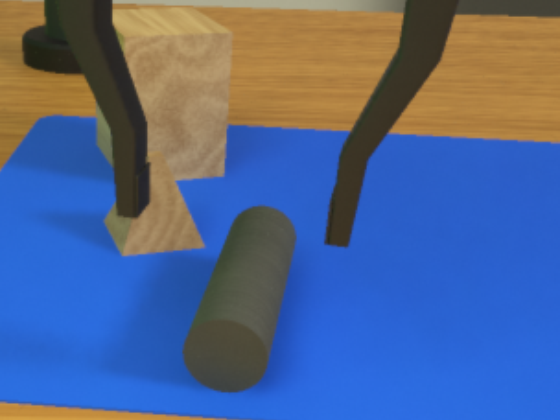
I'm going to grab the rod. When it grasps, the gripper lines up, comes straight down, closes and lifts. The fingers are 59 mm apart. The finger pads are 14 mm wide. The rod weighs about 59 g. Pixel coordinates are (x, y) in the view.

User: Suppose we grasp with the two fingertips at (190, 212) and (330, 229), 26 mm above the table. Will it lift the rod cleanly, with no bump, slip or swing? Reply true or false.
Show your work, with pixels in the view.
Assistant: Way in: clear.
The fingers overlap it by 3 mm from their tips.
They meet a corner or a slope.
That's too steep for friction to hold.
Answer: false
